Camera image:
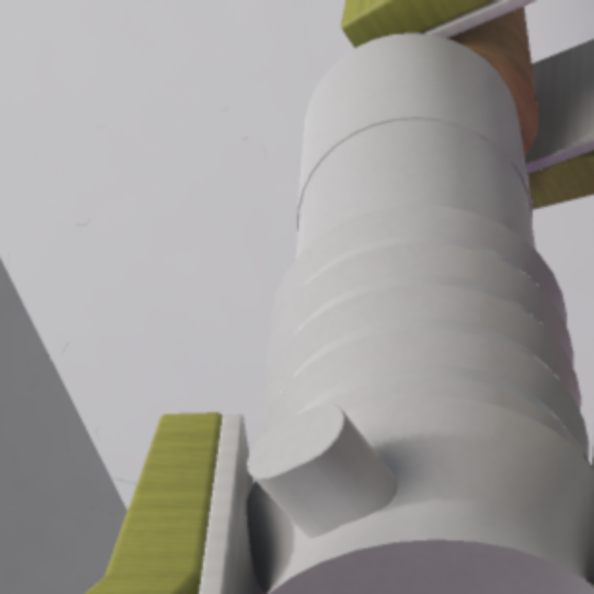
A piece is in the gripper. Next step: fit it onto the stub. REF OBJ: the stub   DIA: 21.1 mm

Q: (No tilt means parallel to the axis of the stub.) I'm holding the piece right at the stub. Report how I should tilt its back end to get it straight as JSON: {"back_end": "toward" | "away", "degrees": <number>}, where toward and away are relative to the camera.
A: {"back_end": "away", "degrees": 8}

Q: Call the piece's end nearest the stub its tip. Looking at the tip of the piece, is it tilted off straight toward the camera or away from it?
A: Away

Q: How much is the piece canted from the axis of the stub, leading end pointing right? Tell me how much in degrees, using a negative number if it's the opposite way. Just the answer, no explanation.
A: 0

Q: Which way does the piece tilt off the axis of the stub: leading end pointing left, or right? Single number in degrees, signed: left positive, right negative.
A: 0

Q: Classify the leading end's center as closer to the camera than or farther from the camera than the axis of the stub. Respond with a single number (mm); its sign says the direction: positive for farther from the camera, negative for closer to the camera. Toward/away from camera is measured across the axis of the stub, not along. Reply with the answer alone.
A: -1.9

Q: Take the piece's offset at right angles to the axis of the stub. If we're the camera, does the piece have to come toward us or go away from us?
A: away from us

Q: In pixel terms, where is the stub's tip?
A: (454, 124)

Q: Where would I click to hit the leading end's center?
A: (412, 136)

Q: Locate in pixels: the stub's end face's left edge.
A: (371, 128)

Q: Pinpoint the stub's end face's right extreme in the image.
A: (538, 119)

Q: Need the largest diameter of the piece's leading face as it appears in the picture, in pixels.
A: 214

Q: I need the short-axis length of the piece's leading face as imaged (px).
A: 196

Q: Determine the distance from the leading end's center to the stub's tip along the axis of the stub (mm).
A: 4.7

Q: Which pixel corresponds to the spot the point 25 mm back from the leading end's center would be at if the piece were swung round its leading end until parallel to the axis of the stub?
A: (416, 273)

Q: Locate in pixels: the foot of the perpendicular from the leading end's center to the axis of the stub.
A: (456, 147)

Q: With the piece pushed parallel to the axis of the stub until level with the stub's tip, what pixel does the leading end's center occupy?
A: (411, 113)
